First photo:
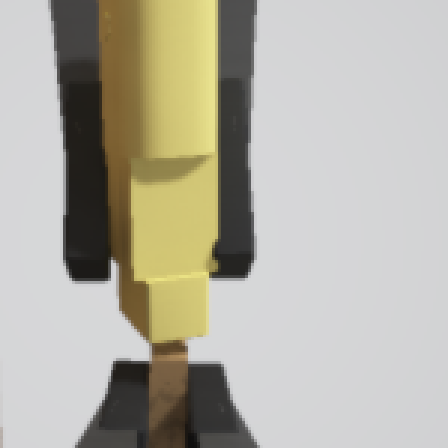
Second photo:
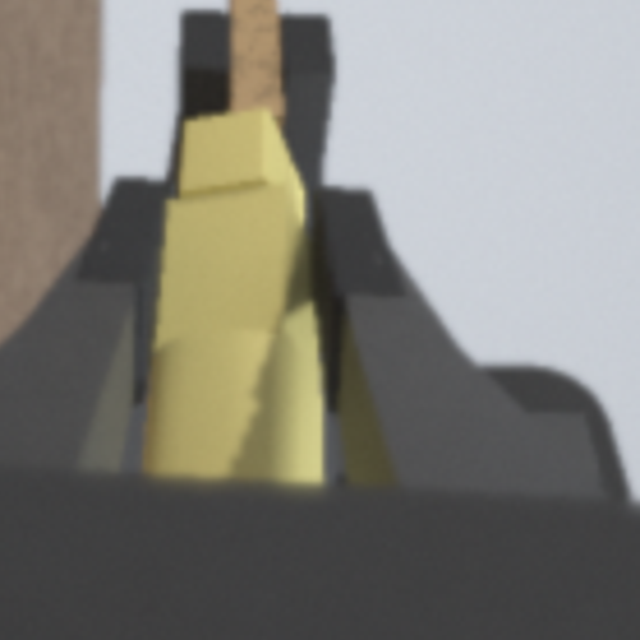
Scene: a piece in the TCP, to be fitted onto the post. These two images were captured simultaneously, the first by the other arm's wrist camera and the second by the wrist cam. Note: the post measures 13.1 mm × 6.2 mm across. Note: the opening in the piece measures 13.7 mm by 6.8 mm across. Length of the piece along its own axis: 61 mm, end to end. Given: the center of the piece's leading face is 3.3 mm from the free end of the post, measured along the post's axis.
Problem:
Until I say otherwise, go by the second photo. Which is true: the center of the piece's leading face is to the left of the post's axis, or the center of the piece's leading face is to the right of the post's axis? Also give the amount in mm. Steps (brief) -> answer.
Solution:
Leading end at (245, 158), post at (254, 148)
Gap along the axis ≈ 3.3 mm
Pushed straight on, it lands at (245, 137)
Its miss has a component of 9.2 px left
Scale that way ≈ 7.81 px/mm
Offset = 9.2 / 7.81 = 1.2 mm
Answer: left, 1.2 mm

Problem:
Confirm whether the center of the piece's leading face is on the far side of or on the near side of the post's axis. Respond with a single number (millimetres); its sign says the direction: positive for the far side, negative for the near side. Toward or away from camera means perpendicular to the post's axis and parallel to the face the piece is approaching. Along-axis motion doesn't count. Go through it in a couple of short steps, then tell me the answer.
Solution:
The second photo: leading end at (245, 158), post at (254, 148)
The first photo: leading end at (162, 322), post at (169, 344)
Let g be the gap along the axis, d the offset away from the second photo's camera, and s the offset to the right in the second photo
s ≈ -1.2 mm
In the second photo it looks 1.1 mm out along the axis: 0.77 g + 0.64 d = 1.1
In the first photo it looks 3.8 mm out along the axis: 0.93 g - 0.37 d + 0.03 s = 3.8
Solving: g = 3.3 mm, d = -2.2 mm
Answer: -2.2

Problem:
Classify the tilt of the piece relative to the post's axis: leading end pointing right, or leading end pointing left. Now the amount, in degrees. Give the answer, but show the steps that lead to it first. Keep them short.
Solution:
Leading end at (245, 158)
30 mm back along its center line: (238, 377)
If it were straight, that would be at (250, 375)
The difference has a component of 11.9 px left
At about 9.27 px/mm, that's 11.9 / 9.27 = 1.3 mm
Its back end leans asin(1.3 / 30) = 2° that way, so its leading end points right
Answer: right, 2 degrees

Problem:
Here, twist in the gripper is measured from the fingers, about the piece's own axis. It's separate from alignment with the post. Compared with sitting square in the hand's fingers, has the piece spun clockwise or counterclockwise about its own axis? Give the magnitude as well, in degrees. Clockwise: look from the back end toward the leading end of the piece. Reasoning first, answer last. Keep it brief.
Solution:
Across its leading end, its midline runs from (204, 164) to (287, 151)
Square in the fingers, that would run from (202, 156) to (289, 160)
So it's rolled about 18° counterclockwise
Answer: counterclockwise, 18 degrees

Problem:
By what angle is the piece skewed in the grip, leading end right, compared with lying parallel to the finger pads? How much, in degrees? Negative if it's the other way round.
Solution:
0

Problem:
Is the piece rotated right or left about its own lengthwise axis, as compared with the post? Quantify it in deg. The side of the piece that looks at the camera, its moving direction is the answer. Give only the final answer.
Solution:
left, 20 degrees

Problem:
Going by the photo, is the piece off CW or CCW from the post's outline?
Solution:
It's off 20° CCW.
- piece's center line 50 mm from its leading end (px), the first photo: (156, 24)
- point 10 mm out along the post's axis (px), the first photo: (170, 289)
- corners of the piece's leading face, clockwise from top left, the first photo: (118, 309), (174, 302), (210, 336), (148, 345)
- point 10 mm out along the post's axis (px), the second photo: (256, 212)
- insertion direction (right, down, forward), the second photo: [0.01, -0.70, 0.72]
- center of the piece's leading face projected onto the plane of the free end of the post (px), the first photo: (161, 340)

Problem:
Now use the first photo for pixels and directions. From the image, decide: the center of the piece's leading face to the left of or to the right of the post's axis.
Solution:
left
